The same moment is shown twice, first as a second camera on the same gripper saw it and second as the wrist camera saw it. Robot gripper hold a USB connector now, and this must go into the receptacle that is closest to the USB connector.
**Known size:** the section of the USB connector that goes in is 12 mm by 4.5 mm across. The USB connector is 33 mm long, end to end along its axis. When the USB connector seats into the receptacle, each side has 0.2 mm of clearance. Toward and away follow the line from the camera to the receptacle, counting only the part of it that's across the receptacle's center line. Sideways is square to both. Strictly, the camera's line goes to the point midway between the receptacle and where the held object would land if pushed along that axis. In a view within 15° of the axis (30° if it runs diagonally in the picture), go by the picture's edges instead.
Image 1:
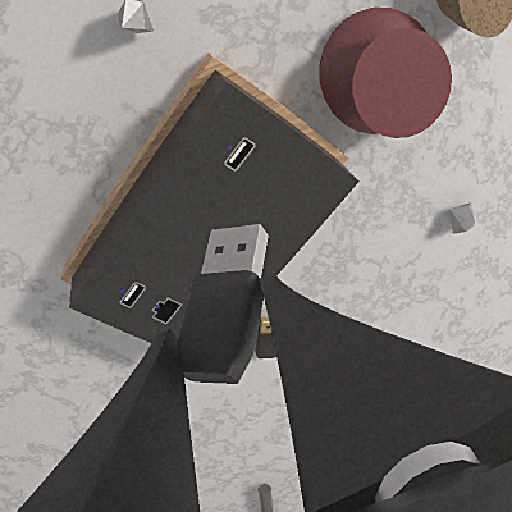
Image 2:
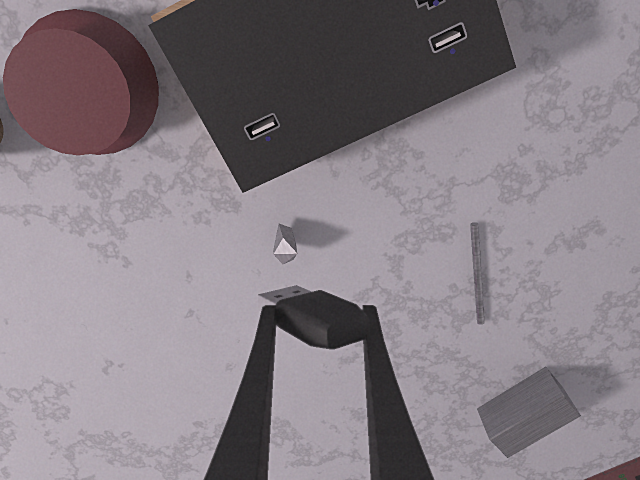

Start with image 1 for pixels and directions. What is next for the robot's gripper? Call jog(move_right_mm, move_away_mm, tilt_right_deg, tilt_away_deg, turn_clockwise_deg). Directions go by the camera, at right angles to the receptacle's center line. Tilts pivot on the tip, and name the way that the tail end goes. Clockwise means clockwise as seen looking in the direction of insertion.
jog(10.4, 24.9, 30, -16, -25)

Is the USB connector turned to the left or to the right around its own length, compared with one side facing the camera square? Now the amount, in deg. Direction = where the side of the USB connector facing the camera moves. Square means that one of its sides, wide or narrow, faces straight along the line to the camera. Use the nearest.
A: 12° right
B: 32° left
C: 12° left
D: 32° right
B
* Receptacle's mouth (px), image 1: [239, 154]
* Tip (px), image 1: [239, 232]
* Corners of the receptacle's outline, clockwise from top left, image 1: [244, 138], [254, 145], [235, 169], [225, 163]
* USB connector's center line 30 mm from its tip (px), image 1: [211, 362]
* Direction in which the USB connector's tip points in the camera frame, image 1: [0.23, -0.89, 0.39]
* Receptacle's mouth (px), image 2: [261, 126]
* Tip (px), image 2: [278, 297]
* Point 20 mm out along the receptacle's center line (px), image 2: [257, 139]
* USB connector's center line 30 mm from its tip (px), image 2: [340, 328]
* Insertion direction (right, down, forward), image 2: [-0.02, -0.42, 0.91]
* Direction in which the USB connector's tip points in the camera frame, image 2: [-0.53, -0.14, 0.84]
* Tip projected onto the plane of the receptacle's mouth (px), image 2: [288, 186]
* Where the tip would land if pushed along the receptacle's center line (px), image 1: [185, 114]

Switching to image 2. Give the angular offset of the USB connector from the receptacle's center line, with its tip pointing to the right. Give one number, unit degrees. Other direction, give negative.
-27

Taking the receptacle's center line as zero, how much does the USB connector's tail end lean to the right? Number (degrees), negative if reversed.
27
